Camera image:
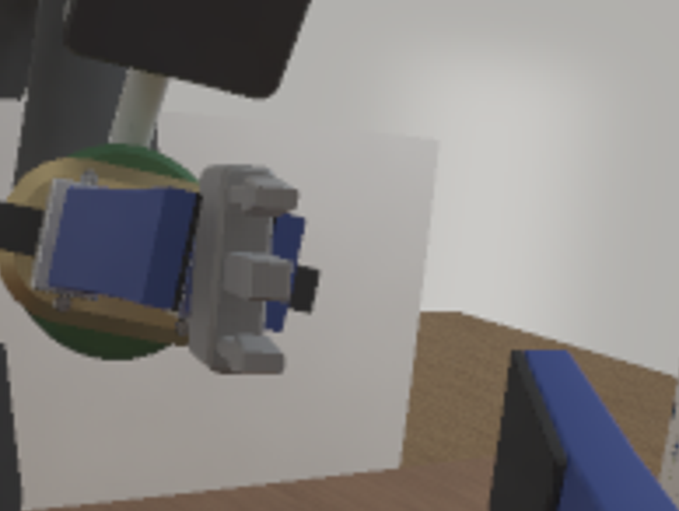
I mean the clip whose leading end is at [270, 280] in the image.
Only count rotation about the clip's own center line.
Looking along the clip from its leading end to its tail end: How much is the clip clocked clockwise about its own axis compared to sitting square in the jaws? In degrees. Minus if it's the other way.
-8
